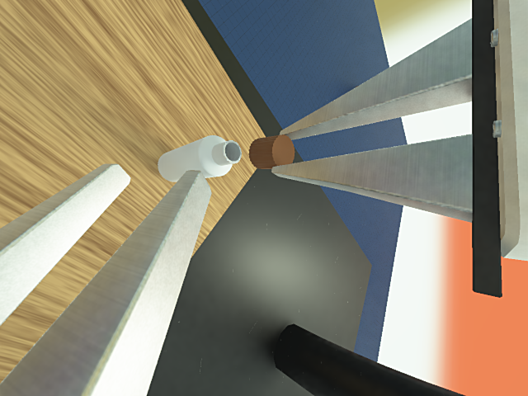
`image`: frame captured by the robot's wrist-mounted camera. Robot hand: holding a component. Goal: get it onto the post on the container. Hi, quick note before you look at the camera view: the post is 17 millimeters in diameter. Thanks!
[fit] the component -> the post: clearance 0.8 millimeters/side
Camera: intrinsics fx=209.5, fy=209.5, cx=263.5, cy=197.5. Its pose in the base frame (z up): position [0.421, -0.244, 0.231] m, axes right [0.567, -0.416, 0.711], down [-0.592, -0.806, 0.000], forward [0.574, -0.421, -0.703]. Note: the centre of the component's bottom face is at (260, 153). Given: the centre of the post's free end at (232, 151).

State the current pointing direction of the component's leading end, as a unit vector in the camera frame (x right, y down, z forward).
[-0.68, -0.10, 0.73]

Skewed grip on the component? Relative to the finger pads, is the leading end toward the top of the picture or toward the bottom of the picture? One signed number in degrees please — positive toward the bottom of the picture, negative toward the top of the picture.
-6

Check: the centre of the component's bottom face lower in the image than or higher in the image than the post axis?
lower

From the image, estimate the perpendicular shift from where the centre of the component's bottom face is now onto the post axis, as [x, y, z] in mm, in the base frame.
[-16.7, 11.7, 0.0]

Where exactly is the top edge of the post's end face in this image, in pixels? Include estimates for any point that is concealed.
(229, 140)

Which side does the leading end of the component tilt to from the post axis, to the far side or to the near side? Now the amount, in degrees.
4 degrees to the far side

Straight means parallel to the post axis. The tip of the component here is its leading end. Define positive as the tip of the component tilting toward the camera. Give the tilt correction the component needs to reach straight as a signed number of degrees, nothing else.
4

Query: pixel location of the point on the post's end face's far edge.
(241, 150)

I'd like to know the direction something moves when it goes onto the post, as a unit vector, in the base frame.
[0.00, 0.00, -1.00]

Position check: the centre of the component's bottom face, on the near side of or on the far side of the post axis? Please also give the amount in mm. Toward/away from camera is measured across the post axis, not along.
19.5 mm to the far side

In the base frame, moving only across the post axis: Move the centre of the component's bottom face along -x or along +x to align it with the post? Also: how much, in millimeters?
16.7 mm -x

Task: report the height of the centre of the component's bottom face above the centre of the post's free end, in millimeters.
8.1

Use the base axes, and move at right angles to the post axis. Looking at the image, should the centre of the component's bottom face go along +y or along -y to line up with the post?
+y

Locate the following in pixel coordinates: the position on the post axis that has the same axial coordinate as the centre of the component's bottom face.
(239, 150)

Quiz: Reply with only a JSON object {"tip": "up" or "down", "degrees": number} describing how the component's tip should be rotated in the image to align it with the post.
{"tip": "down", "degrees": 5}

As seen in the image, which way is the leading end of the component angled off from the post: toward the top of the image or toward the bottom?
top

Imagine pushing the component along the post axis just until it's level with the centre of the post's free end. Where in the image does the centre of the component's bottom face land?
(253, 155)

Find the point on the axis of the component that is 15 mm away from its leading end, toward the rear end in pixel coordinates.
(274, 152)
